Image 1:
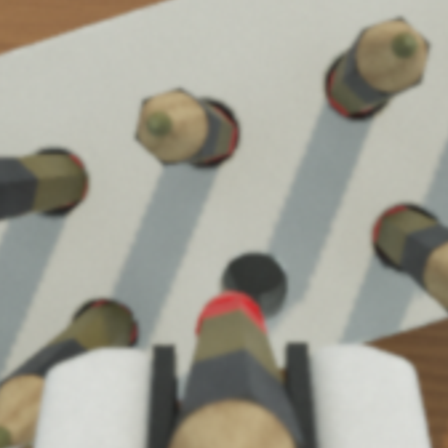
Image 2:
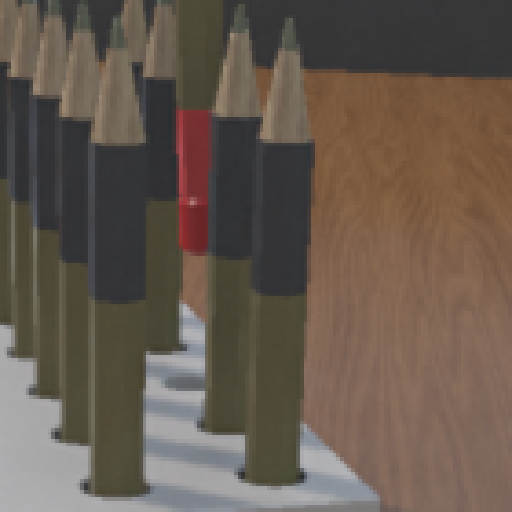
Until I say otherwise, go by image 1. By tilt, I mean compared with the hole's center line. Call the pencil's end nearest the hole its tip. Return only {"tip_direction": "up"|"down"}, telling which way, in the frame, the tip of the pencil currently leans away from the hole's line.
{"tip_direction": "down"}
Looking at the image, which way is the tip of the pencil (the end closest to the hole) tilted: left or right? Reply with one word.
left
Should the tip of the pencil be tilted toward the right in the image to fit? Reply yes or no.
yes
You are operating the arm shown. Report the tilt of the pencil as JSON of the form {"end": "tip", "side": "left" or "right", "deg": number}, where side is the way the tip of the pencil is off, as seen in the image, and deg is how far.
{"end": "tip", "side": "left", "deg": 3}
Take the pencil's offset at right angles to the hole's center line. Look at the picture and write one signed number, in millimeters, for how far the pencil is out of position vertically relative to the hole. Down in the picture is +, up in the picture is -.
+2 mm
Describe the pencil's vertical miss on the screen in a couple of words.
Too far down
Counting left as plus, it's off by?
2 mm
